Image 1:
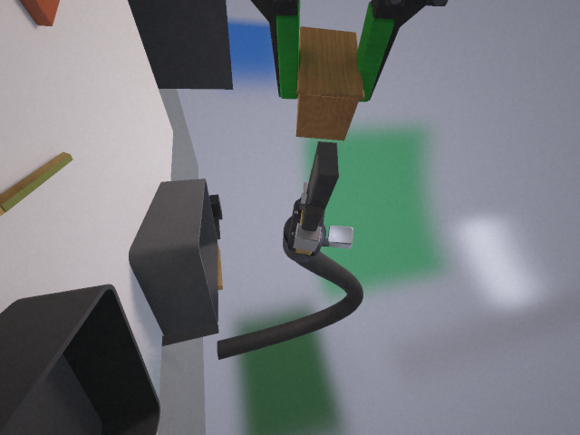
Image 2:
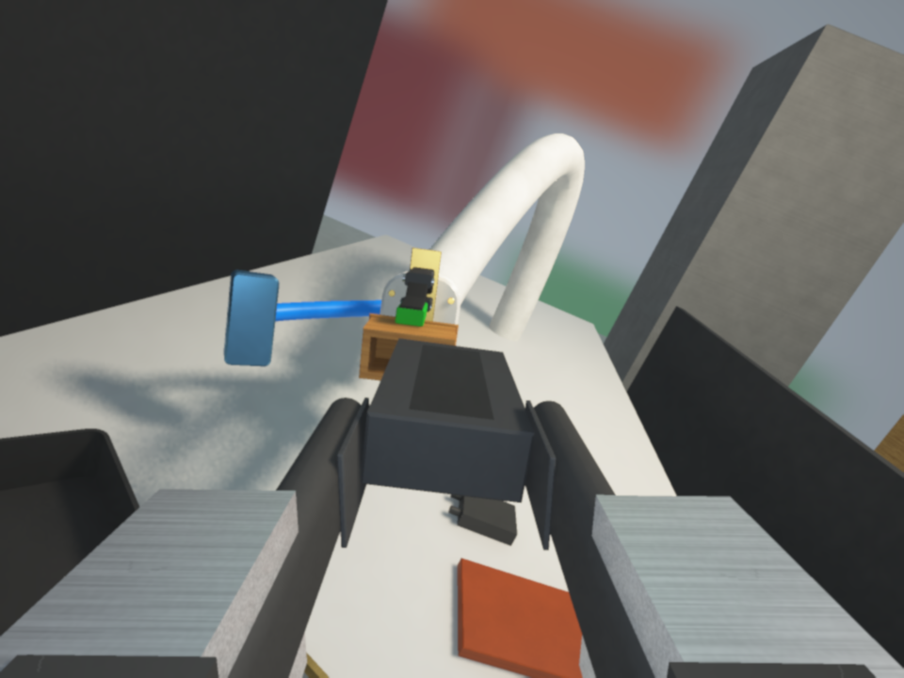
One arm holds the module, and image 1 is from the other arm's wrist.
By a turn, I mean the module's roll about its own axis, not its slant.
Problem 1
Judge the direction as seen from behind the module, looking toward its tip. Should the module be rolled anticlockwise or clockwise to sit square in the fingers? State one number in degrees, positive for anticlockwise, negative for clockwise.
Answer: +7

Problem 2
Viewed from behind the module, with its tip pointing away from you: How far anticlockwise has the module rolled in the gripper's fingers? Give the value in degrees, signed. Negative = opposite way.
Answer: -7

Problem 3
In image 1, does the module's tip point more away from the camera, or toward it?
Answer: toward

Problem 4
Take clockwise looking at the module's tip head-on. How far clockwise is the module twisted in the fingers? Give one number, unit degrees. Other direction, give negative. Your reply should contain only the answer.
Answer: -7

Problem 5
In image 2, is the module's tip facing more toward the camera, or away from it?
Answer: away

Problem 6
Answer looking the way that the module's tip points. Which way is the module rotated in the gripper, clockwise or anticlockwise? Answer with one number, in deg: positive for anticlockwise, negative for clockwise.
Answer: -7
